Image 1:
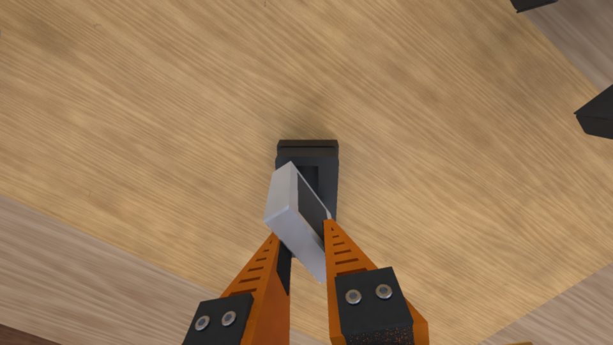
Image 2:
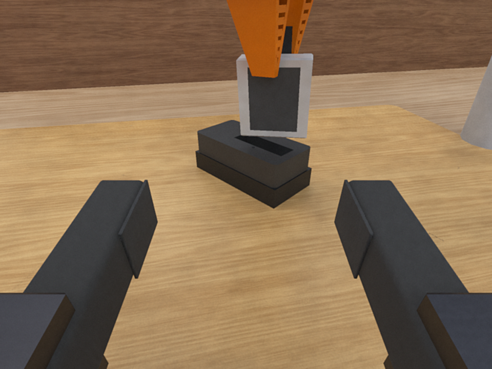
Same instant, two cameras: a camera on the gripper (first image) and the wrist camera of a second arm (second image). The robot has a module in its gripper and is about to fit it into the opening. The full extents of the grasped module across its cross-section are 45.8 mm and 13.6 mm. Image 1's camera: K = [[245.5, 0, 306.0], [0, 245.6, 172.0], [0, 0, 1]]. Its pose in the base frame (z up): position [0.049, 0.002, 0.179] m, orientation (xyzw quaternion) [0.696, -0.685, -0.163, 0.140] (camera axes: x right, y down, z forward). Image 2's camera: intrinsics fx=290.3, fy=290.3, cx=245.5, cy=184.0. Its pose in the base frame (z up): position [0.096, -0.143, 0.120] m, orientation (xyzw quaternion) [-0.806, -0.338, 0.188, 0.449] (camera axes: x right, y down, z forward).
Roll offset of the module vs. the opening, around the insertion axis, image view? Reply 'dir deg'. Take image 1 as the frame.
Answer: ccw 33

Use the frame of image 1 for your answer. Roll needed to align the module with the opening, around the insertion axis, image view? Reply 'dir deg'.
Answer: cw 33

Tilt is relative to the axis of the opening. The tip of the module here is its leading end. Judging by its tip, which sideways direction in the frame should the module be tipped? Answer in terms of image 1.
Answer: Right

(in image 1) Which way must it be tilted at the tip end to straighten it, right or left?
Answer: right

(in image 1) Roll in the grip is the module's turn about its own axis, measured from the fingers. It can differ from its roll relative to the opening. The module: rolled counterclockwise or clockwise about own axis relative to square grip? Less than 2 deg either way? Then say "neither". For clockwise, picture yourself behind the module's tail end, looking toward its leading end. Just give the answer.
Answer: counterclockwise

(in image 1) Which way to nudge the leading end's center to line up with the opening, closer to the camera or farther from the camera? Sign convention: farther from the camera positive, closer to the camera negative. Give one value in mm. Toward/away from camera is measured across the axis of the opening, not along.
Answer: +8.1

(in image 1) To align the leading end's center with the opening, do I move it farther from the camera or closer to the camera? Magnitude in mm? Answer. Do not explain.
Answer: farther, 8.1 mm
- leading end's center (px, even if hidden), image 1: x=302, y=193
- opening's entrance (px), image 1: x=307, y=197
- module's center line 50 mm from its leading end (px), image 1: x=305, y=246
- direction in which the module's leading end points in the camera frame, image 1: [-0.04, -0.41, 0.91]
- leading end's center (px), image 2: x=274, y=133
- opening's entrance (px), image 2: x=262, y=143
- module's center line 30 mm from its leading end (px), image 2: x=274, y=91
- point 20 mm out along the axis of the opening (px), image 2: x=263, y=117
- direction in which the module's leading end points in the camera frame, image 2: [0.05, 0.82, 0.58]
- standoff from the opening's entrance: 9.5 mm
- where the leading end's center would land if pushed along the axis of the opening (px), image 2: x=273, y=145
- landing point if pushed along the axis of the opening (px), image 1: x=303, y=186
